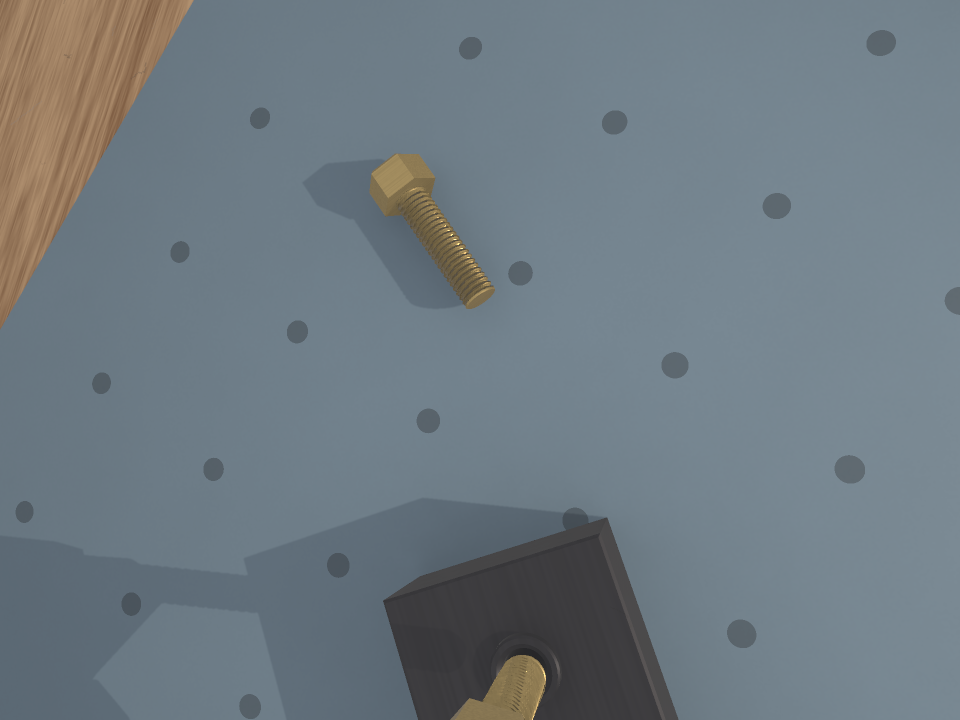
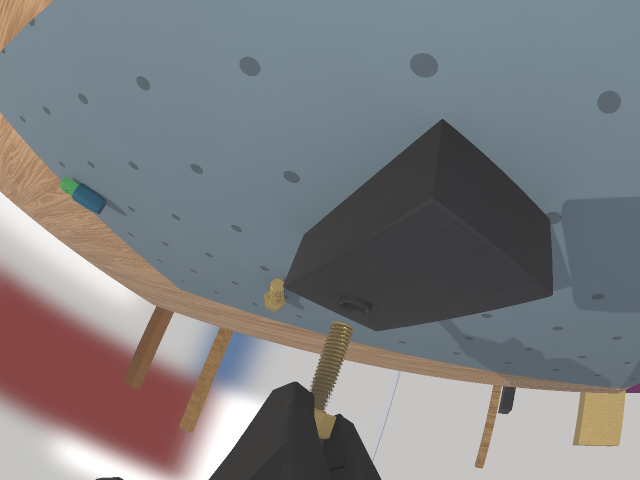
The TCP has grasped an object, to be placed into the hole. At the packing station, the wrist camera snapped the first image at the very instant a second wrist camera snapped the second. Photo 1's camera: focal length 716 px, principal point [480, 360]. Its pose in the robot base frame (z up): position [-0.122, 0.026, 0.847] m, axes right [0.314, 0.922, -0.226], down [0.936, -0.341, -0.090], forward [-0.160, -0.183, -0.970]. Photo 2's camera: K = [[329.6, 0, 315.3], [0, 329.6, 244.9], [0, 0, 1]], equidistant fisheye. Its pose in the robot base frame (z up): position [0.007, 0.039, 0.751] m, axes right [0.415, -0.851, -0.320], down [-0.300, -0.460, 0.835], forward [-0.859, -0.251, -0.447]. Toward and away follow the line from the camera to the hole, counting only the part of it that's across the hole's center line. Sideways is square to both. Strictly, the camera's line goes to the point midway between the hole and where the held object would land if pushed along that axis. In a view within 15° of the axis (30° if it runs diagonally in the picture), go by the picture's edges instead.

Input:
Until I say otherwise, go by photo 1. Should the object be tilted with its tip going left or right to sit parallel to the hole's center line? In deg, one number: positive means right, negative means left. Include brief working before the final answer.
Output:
Tip at [523, 677]
10 mm back along its center line: [513, 699]
If it were straight, that would be at [513, 699]
The difference has a component of 0.0 px right
At about 6.62 px/mm, that's 0.0 / 6.62 = 0.0 mm
Its tail end leans asin(0.0 / 10) = 0° that way
Answer: 0
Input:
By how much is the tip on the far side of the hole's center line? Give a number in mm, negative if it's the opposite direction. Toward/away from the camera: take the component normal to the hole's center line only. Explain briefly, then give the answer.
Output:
Photo 1: tip at [523, 677], hole at [524, 673]
Photo 2: tip at [342, 325], hole at [353, 308]
Let g be the gap along the axis, d the offset away from photo 1's camera, and s the offset to the right in photo 1
s ≈ 0.3 mm
In photo 1 it looks 0.6 mm out along the axis: 0.35 g + 0.94 d = 0.6
In photo 2 it looks 6.3 mm out along the axis: 0.95 g - 0.09 d - 0.3 s = 6.3
Solving: g = 6.6 mm, d = -1.8 mm
Answer: -1.8
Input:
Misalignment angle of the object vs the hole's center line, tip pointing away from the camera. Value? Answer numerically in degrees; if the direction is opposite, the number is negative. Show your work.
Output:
Tip at [523, 677]
10 mm back along its center line: [513, 699]
If it were straight, that would be at [513, 699]
The difference has a component of 0.0 px closer to the camera
At about 6.34 px/mm, that's 0.0 / 6.34 = 0.0 mm
Its tail end leans asin(0.0 / 10) = 0° that way
Answer: 0
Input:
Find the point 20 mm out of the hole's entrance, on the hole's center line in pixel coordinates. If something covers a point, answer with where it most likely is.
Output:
[502, 717]
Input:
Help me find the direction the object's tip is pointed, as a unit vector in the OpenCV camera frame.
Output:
[0.23, 0.09, 0.97]
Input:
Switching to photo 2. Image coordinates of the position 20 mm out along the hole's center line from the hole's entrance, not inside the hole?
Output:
[335, 365]
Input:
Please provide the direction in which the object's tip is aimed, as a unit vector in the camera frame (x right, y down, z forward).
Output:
[0.32, -0.84, 0.45]
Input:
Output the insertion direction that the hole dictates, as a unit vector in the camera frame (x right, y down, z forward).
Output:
[0.32, -0.84, 0.45]
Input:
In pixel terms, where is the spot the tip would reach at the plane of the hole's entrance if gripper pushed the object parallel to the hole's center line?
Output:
[348, 307]
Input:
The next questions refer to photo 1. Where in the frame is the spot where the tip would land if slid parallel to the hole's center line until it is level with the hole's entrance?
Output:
[529, 665]
